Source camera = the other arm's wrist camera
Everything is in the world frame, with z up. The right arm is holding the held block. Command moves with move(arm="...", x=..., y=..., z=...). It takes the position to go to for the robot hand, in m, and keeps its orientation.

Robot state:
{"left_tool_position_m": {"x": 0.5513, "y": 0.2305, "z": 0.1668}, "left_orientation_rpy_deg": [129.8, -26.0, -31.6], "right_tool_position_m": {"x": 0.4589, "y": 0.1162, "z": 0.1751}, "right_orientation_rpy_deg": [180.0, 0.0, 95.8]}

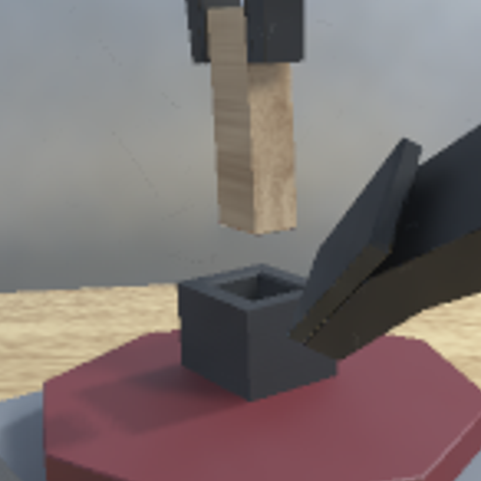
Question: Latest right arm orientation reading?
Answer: [180.0, 0.0, 95.8]
